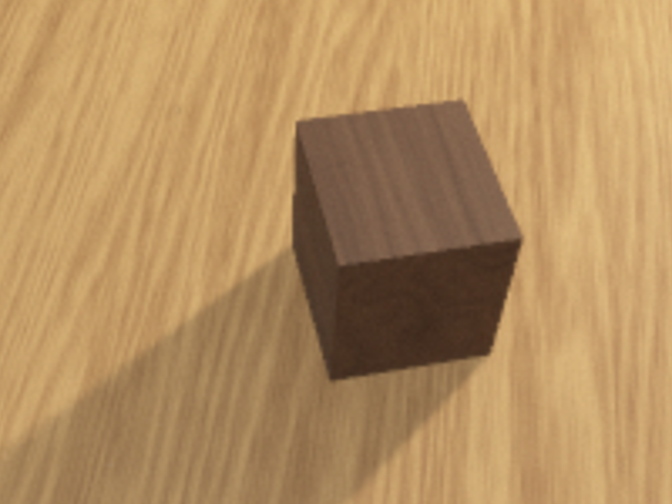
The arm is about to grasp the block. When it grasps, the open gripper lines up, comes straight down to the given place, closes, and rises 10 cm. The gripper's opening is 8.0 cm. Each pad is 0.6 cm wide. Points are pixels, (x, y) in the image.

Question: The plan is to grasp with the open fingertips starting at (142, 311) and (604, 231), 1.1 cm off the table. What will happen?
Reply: It's held firmly, and lifts cleanly.
